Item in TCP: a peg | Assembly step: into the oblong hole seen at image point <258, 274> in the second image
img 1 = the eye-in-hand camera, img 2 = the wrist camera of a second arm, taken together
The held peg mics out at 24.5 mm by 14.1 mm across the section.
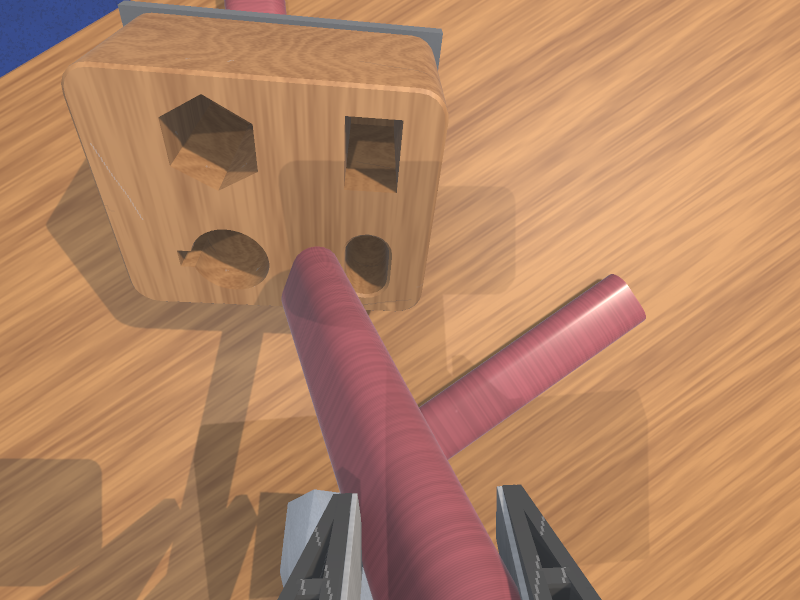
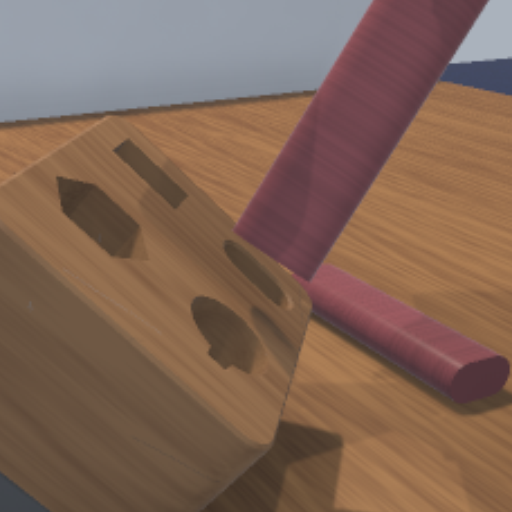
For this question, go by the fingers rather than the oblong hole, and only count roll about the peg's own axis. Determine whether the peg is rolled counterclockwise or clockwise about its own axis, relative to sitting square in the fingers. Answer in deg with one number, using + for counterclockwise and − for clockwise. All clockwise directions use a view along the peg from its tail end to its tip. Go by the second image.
-29
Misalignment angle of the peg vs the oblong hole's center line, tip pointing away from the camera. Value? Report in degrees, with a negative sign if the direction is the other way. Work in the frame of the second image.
-17
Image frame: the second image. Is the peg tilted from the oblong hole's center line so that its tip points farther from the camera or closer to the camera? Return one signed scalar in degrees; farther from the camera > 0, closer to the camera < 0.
-17
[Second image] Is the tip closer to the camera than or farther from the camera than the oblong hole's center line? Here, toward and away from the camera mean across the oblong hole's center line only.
closer
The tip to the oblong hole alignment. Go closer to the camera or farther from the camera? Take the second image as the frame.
farther
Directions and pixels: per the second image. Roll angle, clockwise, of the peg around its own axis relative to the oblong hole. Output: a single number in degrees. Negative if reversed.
+21
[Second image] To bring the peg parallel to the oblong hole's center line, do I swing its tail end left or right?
right
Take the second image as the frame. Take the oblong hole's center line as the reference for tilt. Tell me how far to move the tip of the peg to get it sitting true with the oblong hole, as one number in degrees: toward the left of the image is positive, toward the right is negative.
12°
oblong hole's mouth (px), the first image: (366, 267)
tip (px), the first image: (309, 282)
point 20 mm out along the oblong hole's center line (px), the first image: (364, 309)
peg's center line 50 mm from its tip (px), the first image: (354, 389)
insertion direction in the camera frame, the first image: [-0.03, -0.68, 0.74]
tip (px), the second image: (271, 256)
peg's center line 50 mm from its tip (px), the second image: (378, 84)
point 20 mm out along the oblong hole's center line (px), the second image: (307, 225)
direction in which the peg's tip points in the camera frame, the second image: [-0.54, 0.82, 0.18]
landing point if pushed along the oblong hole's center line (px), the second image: (240, 288)
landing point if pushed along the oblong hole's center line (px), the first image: (313, 257)
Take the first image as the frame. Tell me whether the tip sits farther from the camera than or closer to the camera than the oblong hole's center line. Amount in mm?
closer, 2.0 mm
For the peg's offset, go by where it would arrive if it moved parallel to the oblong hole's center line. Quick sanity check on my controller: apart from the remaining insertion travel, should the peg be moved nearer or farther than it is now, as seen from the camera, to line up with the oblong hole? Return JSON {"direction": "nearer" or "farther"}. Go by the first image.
{"direction": "farther"}
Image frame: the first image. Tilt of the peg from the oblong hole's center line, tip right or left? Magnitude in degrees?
left, 17°
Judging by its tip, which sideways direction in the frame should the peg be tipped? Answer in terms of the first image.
Right
